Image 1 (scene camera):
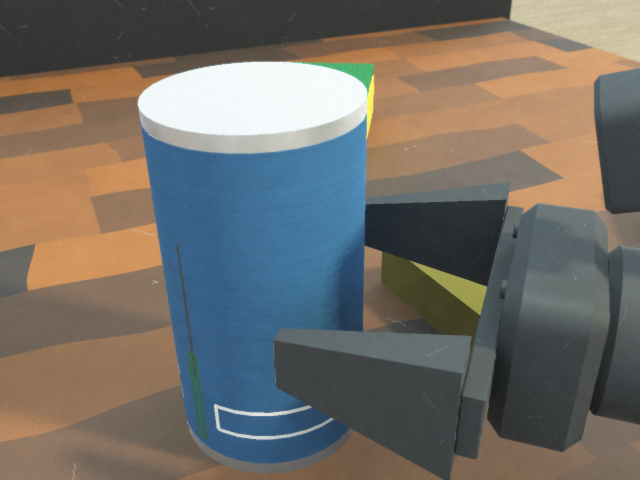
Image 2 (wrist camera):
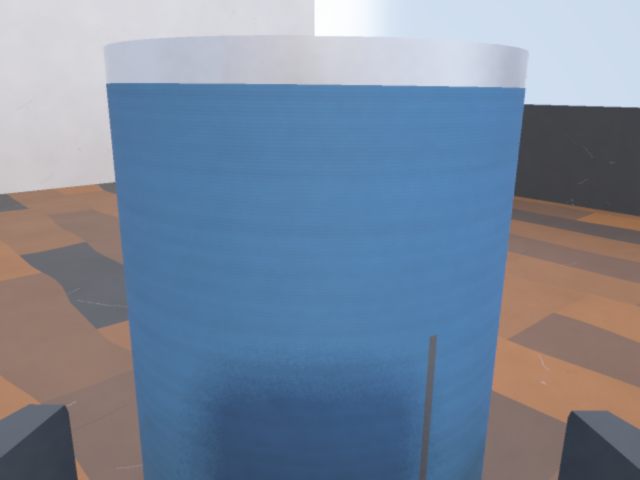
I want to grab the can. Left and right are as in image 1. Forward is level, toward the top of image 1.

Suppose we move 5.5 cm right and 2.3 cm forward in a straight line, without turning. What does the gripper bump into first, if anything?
Nothing
